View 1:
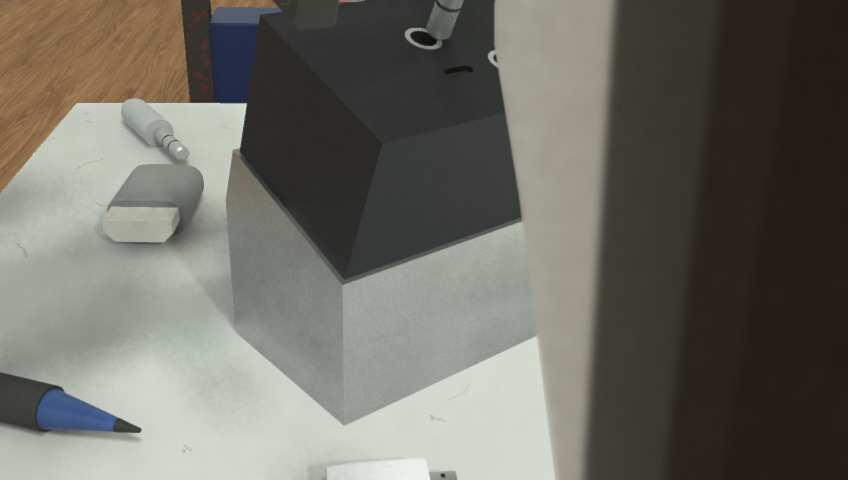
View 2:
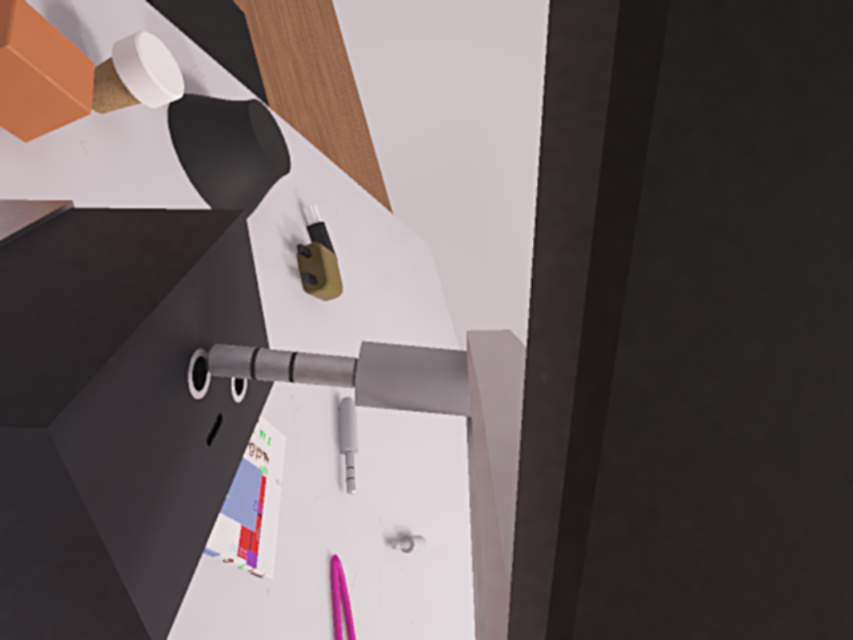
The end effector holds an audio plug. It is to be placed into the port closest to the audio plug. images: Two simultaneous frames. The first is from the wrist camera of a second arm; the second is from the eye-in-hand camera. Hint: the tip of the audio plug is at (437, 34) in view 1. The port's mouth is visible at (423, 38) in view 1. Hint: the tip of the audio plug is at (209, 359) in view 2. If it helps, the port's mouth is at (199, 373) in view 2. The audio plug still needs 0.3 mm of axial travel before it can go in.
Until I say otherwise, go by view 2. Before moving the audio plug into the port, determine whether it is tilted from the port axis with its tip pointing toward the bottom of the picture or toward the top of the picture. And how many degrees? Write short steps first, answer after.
Tip at (209, 359)
50 mm back along its center line: (457, 382)
If it were straight, that would be at (459, 362)
The difference has a component of 20.0 px toward the bottom of the picture
At about 5.0 px/mm, that's 20.0 / 5.0 = 4.0 mm
Its back end leans asin(4.0 / 50) = 5° that way, so its tip points toward the top of the picture
So: Up, 5 degrees
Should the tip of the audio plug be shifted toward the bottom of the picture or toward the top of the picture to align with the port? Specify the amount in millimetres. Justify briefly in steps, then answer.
Tip at (209, 359), port at (199, 373)
Gap along the axis ≈ 0.3 mm
Pushed straight in, it lands at (208, 359)
Its miss has a component of 14.6 px toward the top of the picture
Scale that way ≈ 5.11 px/mm
Offset = 14.6 / 5.11 = 2.9 mm
So: Down, 2.9 mm
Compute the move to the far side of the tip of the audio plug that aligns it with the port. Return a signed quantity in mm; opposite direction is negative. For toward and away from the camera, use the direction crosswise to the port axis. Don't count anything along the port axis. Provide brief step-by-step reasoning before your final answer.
View 2: tip at (209, 359), port at (199, 373)
View 1: tip at (437, 34), port at (423, 38)
Let g be the gap along the axis, d the offset away from view 2's camera, and s the offset downward in view 2
s ≈ -2.9 mm
In view 2 it looks 1.7 mm out along the axis: 0.92 g + 0.4 d + 0.01 s = 1.7
In view 1 it looks 3.0 mm across the axis (right is positive): 0.99 d + 0.15 s = 3.0
Solving: g = 0.4 mm, d = 3.5 mm
So: -3.5
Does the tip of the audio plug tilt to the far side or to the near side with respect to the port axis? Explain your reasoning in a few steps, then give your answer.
If it were straight, the audio plug would be seen about 67° from end-on
It's seen about 69° from end-on
Its back end leans 69 - 67 = 2° to the far side, so its tip points to the near side
So: Near side
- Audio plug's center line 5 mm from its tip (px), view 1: (443, 18)
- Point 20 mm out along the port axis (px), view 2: (303, 375)
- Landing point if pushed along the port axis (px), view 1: (436, 35)
